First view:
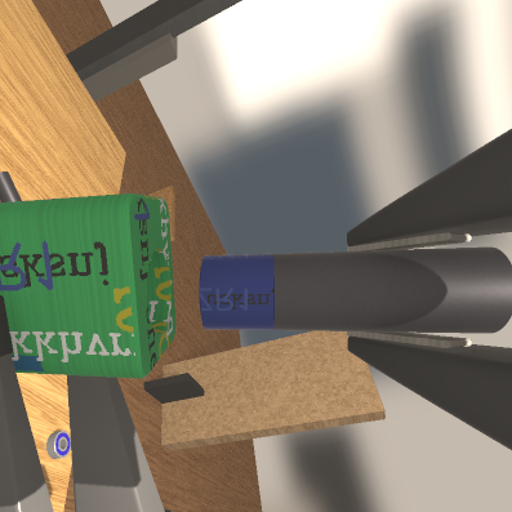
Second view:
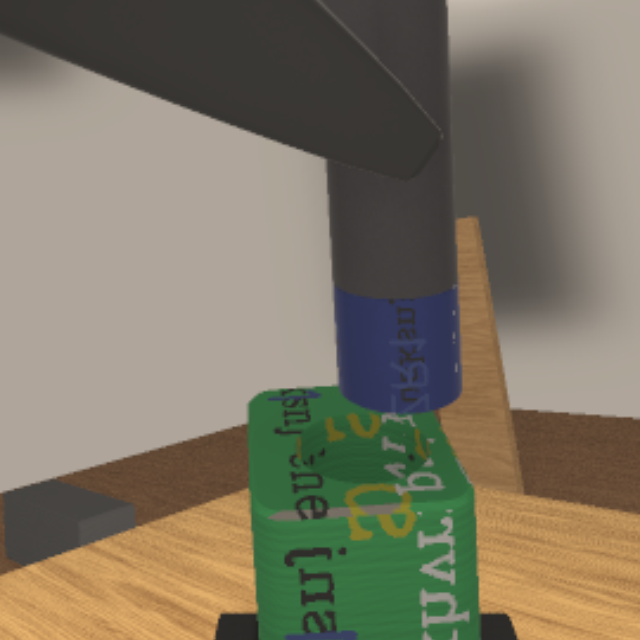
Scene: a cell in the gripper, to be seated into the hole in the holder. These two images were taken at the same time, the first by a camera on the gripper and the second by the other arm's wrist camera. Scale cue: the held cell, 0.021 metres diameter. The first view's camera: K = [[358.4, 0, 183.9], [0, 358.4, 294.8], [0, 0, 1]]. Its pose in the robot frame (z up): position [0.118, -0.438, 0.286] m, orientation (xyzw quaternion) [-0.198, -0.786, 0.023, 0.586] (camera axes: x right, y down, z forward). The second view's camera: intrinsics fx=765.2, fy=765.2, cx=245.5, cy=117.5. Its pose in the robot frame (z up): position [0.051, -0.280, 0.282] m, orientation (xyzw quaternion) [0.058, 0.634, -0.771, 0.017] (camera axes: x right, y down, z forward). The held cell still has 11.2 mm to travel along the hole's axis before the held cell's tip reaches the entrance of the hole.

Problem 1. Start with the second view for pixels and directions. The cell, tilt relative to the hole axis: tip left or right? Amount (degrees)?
0 degrees
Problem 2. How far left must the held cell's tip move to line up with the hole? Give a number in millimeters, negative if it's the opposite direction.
7.0
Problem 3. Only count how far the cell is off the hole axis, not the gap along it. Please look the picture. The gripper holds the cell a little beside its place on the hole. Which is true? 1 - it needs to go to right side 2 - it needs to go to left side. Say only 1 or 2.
2
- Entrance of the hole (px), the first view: (160,291)
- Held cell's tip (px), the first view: (205,292)
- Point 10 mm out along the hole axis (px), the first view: (196,290)
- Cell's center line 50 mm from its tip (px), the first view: (398,290)
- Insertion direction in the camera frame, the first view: [-0.98, 0.01, 0.22]
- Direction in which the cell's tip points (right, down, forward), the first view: [-0.98, 0.01, 0.22]
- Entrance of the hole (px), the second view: (361,445)
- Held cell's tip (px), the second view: (399,386)
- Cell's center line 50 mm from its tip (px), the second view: (385,97)
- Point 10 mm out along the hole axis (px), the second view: (359,390)
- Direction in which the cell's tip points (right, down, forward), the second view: [0.06, 0.99, 0.09]
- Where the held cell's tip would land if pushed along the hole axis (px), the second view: (402,448)
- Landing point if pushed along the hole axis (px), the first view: (167,292)
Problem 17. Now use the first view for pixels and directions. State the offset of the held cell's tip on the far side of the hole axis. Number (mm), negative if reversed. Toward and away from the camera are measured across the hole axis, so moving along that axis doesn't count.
7.0
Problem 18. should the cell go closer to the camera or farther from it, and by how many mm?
closer to the camera, 7.0 mm
